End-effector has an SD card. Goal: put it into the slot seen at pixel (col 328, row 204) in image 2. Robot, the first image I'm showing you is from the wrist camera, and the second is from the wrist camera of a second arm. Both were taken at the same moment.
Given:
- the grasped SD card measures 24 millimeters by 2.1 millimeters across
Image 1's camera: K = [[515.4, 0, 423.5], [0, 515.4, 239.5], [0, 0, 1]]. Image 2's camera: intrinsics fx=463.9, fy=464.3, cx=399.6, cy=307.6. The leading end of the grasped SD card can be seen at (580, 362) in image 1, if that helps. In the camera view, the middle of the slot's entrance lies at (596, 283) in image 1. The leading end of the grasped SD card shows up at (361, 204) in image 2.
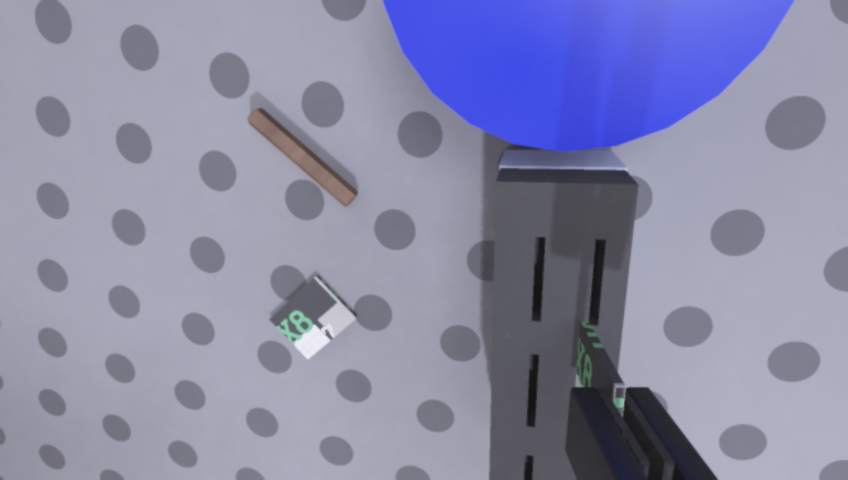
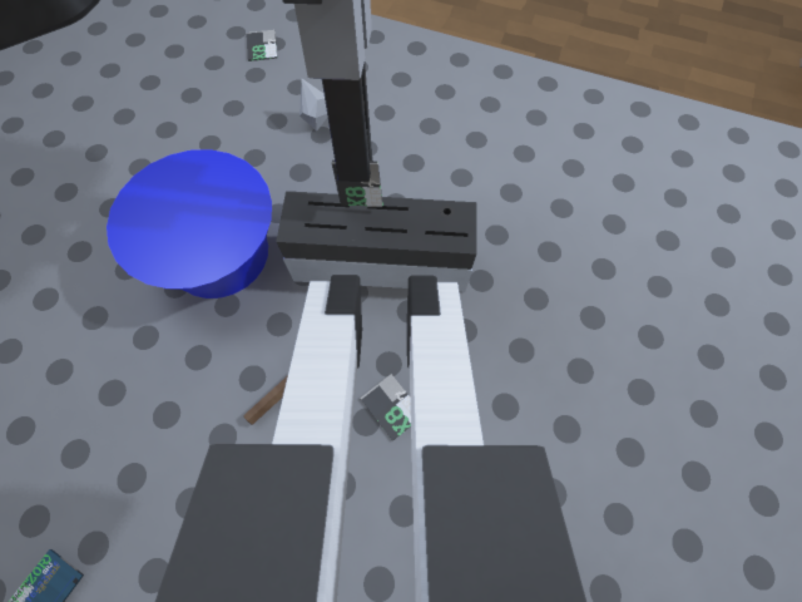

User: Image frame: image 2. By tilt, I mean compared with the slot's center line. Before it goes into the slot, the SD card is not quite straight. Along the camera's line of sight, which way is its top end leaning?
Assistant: Away from the camera

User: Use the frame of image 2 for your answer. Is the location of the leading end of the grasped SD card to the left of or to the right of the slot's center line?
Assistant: right

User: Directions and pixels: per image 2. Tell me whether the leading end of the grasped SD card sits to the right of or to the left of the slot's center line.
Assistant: right

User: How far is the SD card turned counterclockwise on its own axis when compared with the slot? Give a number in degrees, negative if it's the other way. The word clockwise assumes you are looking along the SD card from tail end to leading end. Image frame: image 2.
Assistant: 0

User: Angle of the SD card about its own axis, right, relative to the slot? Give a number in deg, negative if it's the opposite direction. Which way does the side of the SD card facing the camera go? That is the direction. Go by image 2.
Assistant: 0

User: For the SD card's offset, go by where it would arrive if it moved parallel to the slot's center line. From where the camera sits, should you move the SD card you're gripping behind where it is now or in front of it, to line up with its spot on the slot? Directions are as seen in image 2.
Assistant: Behind

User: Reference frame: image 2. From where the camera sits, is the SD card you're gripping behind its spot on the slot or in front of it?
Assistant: In front

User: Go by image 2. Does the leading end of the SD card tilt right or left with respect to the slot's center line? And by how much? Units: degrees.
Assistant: right, 1°

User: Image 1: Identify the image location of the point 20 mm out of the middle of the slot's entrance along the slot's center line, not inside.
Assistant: (606, 318)

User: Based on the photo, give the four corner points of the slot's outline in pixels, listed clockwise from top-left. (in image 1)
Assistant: (595, 239), (606, 239), (598, 325), (588, 325)

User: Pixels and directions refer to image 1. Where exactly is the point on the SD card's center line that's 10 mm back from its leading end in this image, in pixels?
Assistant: (589, 382)

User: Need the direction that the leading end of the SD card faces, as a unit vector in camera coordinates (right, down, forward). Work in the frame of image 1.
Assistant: [0.07, -0.26, 0.96]

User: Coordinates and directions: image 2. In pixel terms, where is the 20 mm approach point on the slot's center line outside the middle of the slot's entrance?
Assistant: (323, 183)

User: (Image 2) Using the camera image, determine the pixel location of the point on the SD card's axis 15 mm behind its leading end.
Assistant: (358, 185)

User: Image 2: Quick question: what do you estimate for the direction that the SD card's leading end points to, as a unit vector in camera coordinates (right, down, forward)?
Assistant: [0.04, 0.49, 0.87]

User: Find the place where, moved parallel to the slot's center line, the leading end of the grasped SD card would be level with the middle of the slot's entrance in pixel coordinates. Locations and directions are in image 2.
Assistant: (362, 210)

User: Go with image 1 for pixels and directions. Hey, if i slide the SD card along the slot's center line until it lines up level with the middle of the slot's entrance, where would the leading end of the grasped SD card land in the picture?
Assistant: (579, 350)
